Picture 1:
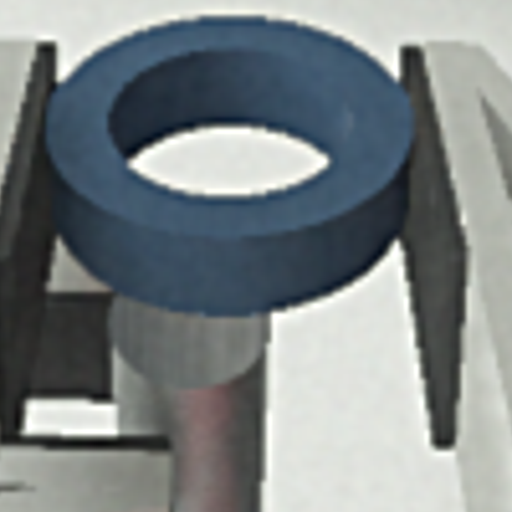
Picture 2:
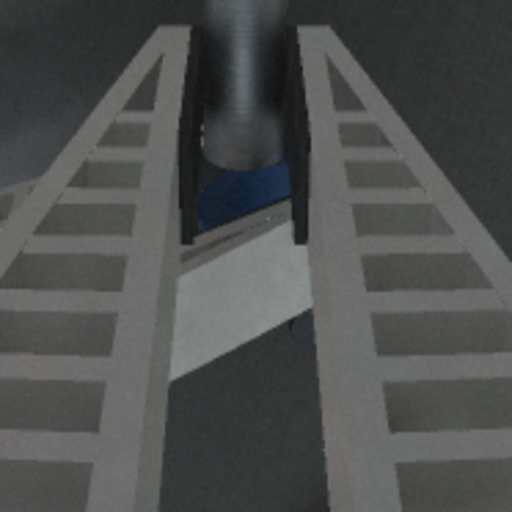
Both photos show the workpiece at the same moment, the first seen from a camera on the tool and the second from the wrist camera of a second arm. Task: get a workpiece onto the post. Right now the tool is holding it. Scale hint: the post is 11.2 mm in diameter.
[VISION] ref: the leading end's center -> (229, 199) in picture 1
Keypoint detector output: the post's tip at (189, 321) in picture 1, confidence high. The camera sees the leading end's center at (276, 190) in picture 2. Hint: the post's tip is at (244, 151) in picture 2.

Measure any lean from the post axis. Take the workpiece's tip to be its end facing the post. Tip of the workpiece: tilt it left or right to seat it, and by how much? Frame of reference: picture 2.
Right by 12°
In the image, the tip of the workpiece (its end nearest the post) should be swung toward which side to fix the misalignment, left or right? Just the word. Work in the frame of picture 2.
right
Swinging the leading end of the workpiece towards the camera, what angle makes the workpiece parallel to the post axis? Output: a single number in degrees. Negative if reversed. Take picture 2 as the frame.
1
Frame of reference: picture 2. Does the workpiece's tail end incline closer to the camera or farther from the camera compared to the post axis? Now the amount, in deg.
1° closer
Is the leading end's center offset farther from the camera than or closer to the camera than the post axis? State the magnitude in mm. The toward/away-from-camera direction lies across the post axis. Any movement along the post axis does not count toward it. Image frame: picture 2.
2.8 mm farther
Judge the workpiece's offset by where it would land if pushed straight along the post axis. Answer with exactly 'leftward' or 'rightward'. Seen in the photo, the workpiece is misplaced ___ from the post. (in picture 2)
rightward
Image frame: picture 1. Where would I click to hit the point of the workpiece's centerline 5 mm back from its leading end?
(229, 141)
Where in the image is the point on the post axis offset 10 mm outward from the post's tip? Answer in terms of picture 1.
(188, 232)
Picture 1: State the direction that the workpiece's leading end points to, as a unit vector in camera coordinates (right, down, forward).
[0.02, 0.81, 0.59]
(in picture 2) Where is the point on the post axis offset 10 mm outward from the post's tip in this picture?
(244, 213)
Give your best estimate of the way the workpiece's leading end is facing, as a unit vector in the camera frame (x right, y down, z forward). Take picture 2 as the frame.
[-0.21, -0.91, -0.37]
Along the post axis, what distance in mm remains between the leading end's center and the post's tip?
7.7 mm
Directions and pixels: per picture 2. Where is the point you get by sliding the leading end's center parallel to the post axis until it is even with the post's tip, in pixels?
(277, 142)
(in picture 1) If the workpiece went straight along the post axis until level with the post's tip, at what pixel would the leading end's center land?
(229, 267)
